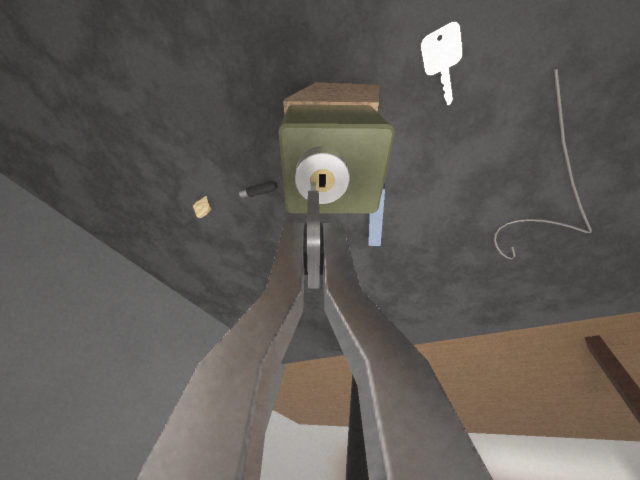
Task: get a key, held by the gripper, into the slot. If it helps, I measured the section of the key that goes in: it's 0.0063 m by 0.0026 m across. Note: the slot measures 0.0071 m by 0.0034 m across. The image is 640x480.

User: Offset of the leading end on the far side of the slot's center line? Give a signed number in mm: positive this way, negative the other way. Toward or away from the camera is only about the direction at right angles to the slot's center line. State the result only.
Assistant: 0.2
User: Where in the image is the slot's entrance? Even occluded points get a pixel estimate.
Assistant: [322, 180]
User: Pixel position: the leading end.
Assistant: [313, 183]
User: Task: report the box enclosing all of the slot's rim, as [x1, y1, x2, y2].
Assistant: [318, 174, 326, 187]
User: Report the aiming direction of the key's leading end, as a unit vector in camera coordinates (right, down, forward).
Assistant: [-0.02, -0.64, 0.77]
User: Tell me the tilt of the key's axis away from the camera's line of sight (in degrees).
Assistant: 26
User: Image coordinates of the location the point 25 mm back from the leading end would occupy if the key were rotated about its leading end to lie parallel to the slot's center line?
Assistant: [313, 212]
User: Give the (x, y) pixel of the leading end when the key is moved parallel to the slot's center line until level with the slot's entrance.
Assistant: [313, 181]
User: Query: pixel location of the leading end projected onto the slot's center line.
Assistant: [322, 182]
